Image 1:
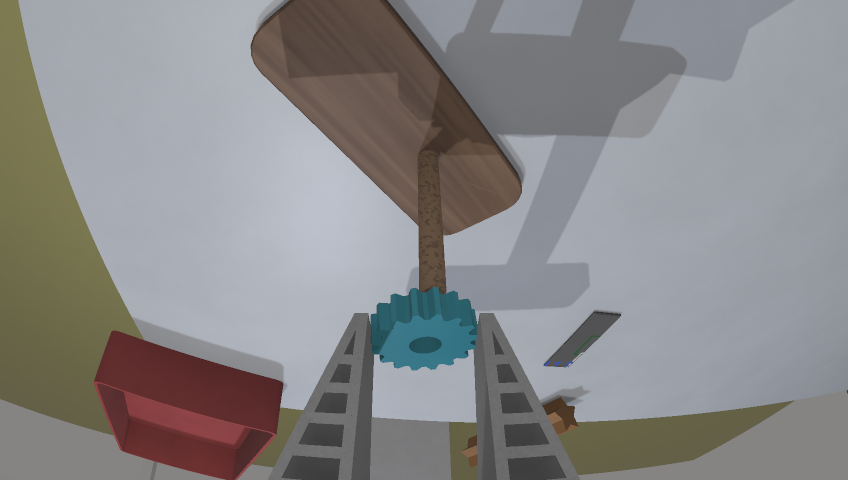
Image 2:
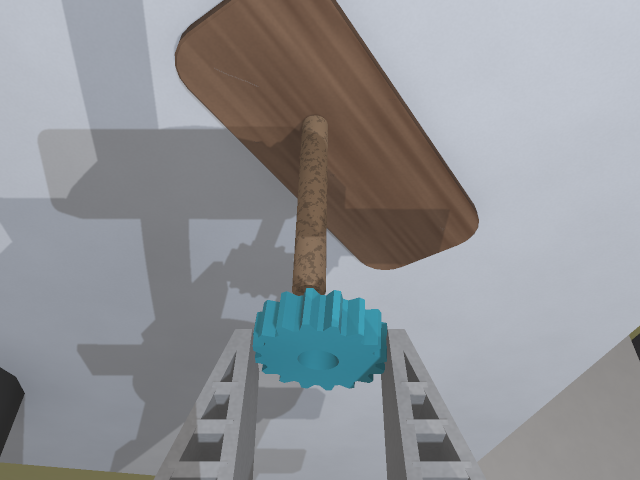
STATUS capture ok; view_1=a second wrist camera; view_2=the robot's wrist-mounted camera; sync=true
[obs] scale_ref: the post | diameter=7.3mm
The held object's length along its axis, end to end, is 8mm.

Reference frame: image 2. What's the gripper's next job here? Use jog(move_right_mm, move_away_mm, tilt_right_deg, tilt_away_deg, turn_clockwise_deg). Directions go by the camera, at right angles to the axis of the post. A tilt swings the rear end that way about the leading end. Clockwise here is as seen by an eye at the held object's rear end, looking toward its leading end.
jog(-2.8, -0.1, 4, -2, 0)
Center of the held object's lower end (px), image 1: (422, 319)
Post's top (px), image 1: (432, 294)
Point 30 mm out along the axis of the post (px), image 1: (436, 399)
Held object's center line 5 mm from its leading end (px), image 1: (424, 335)
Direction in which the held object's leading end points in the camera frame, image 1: [-0.08, -0.72, 0.69]
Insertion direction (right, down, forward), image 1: [-0.02, -0.74, 0.67]
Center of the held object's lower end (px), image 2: (321, 325)
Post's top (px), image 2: (308, 293)
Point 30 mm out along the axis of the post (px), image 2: (303, 431)
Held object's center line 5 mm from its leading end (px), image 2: (319, 347)
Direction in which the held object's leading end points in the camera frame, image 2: [0.08, -0.77, 0.64]
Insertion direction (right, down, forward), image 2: [0.02, -0.75, 0.66]
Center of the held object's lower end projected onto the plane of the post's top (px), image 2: (321, 293)
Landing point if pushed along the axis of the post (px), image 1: (422, 293)
